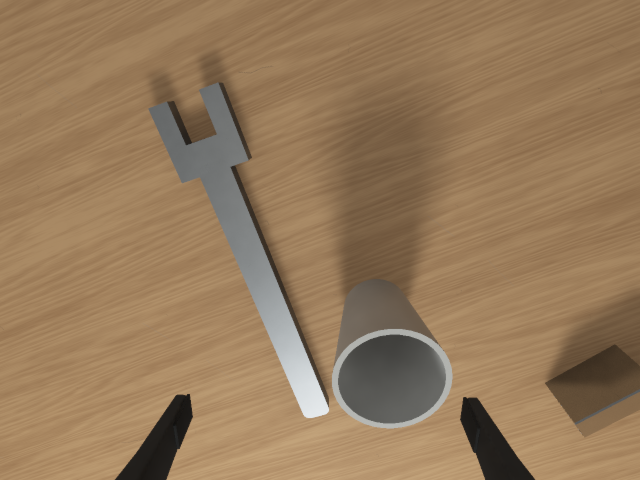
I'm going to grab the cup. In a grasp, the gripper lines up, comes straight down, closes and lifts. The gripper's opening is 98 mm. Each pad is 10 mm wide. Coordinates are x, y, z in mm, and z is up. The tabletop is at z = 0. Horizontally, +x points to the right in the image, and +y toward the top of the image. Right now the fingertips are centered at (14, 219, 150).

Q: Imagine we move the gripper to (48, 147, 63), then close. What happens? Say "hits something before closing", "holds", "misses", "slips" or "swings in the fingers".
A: slips

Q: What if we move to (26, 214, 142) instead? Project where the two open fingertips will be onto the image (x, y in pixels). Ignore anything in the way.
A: (230, 399) and (485, 402)

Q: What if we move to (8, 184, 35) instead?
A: (242, 322) and (392, 323)
